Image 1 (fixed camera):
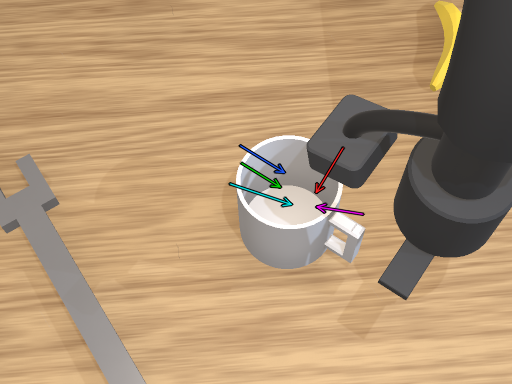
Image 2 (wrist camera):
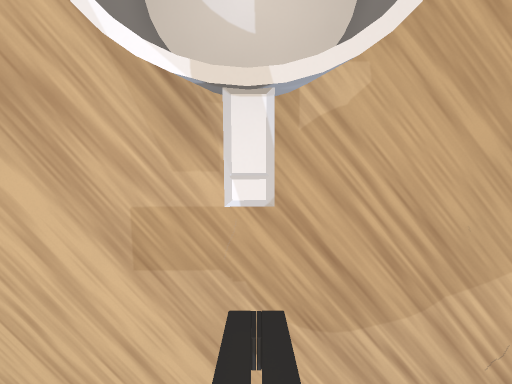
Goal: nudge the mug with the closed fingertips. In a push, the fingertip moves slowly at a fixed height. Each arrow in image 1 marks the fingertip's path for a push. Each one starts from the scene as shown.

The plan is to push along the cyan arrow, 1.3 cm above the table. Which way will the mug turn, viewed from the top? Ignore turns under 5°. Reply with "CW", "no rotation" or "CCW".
CW

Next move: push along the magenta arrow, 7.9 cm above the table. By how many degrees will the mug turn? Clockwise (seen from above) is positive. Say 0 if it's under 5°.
11

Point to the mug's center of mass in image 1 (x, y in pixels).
(293, 211)
